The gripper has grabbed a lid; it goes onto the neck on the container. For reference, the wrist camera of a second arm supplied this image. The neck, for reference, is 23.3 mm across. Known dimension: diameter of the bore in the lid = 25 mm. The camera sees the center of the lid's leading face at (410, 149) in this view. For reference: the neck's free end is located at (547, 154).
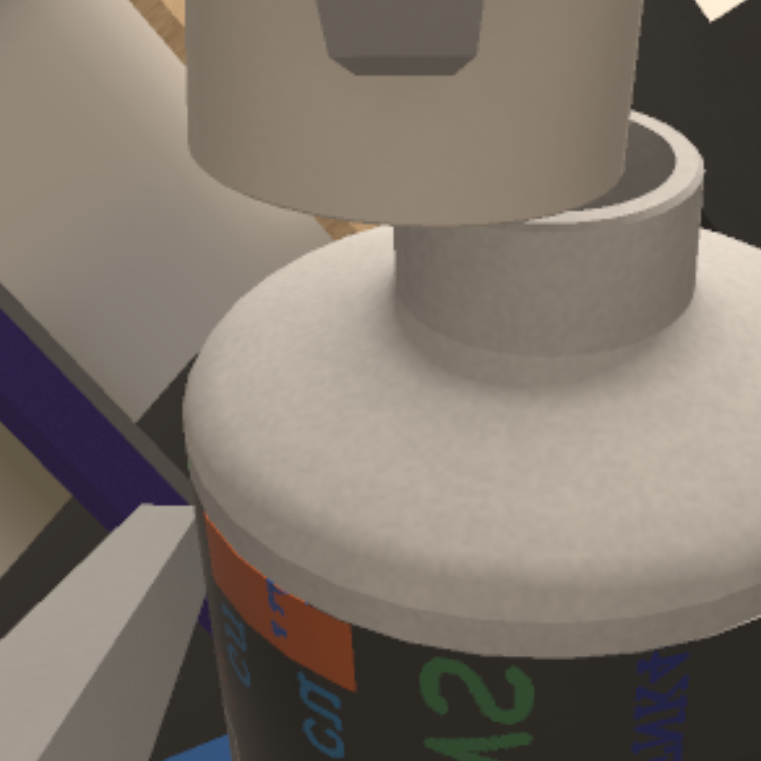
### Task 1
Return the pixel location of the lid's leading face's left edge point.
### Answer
(192, 134)
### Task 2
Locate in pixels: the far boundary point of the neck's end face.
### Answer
(540, 98)
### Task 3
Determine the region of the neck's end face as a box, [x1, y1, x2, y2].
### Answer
[396, 99, 698, 222]
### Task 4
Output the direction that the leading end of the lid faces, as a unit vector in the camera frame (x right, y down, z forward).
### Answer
[-0.09, 0.92, 0.39]
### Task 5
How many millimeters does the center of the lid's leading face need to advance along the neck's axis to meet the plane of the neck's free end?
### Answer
3.7 mm
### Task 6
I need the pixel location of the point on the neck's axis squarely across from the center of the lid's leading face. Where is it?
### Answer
(548, 108)
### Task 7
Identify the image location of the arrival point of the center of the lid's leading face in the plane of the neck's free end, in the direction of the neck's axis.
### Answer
(412, 198)
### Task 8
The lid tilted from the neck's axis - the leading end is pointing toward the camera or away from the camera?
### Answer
toward
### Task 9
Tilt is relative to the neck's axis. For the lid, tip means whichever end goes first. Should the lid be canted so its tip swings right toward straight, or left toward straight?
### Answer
Right
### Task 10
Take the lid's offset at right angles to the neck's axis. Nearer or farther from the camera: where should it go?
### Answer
farther
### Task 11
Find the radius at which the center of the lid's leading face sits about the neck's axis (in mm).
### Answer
12.1 mm
